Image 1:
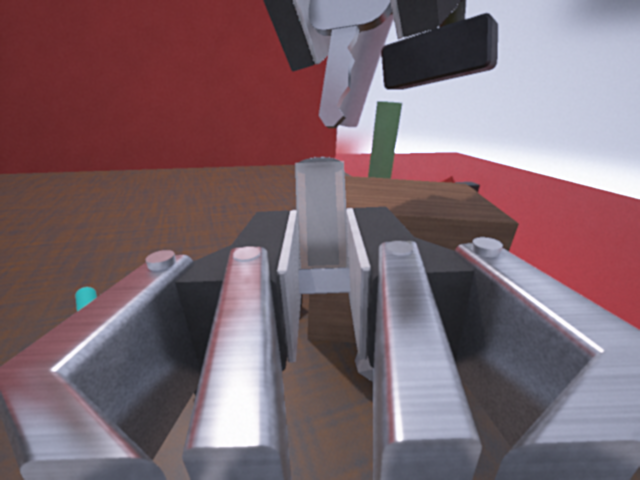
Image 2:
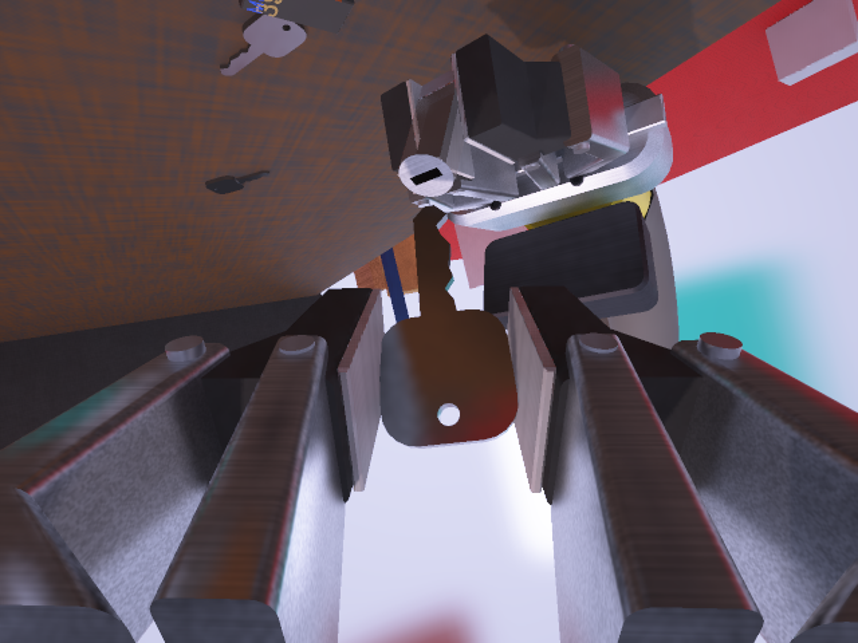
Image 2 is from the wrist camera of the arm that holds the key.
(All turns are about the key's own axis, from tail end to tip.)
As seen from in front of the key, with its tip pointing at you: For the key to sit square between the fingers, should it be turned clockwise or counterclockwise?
counterclockwise
